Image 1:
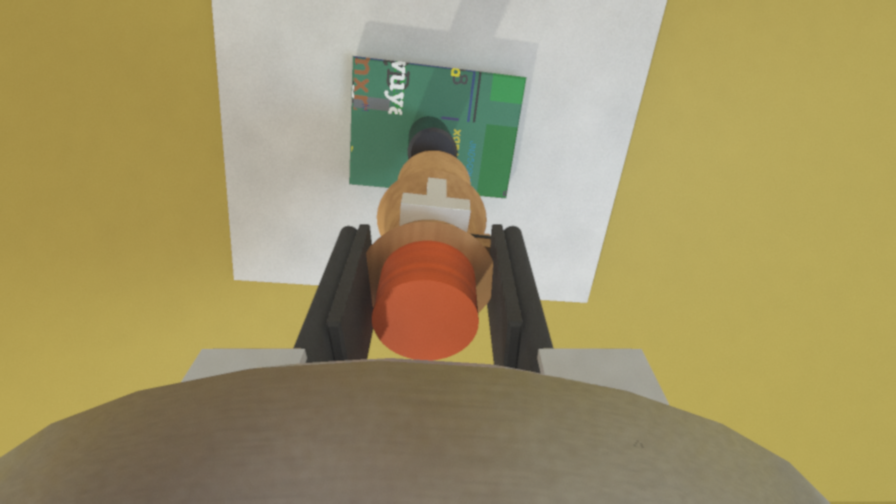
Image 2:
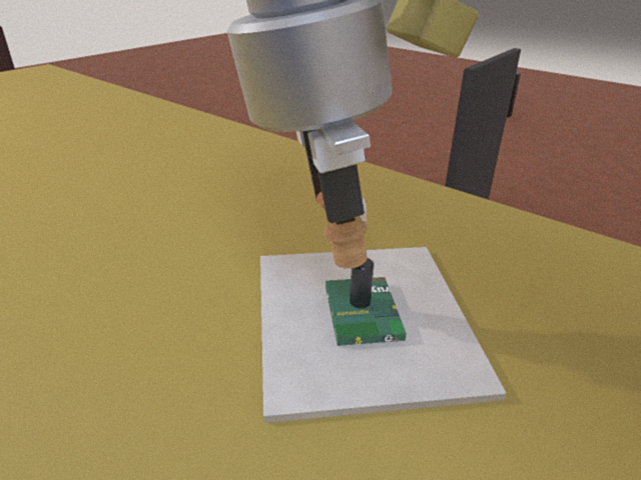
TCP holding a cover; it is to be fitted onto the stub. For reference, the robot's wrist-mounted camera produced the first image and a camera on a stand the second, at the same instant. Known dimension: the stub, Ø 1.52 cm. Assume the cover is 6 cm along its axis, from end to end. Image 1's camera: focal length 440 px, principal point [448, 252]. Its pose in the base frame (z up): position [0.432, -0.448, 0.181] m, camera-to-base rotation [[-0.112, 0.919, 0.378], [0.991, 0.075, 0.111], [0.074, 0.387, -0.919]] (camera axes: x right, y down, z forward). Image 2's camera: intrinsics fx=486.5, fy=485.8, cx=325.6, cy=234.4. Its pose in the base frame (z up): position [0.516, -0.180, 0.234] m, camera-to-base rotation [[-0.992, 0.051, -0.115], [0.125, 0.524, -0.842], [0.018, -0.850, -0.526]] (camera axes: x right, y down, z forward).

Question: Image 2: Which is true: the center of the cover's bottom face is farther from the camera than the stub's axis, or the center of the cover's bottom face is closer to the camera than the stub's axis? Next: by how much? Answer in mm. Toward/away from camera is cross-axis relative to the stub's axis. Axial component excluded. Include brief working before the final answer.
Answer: Leading end at [350, 259], stub at [362, 262]
Gap along the axis ≈ 3.7 mm
Pushed straight on, it lands at [350, 263]
Its miss has a component of 2.4 px closer to the camera
Scale that way ≈ 0.86 px/mm
Offset = 2.4 / 0.86 = 2.8 mm
So: Closer, 2.8 mm
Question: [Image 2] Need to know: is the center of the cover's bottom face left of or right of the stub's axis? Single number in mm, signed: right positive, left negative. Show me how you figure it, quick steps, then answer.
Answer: Leading end at [350, 259], stub at [362, 262]
Gap along the axis ≈ 3.7 mm
Pushed straight on, it lands at [350, 263]
Its miss has a component of 12.2 px left
Scale that way ≈ 1.51 px/mm
Offset = 12.2 / 1.51 = 8.1 mm
So: -8.1
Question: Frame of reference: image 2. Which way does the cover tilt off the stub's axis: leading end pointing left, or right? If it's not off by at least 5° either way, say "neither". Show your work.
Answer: Leading end at [350, 259]
20 mm back along its center line: [346, 233]
If it were straight, that would be at [352, 233]
The difference has a component of 6.1 px left
At about 1.57 px/mm, that's 6.1 / 1.57 = 3.9 mm
Its back end leans asin(3.9 / 20) = 11° that way, so its leading end points right
So: Right
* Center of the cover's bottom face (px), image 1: [434, 185]
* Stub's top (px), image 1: [432, 154]
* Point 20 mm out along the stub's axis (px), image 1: [436, 168]
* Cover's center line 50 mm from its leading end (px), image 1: [427, 288]
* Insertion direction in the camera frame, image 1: [-0.07, -0.39, 0.92]
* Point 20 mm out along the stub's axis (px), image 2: [364, 236]
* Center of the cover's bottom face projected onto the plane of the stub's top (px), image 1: [433, 182]
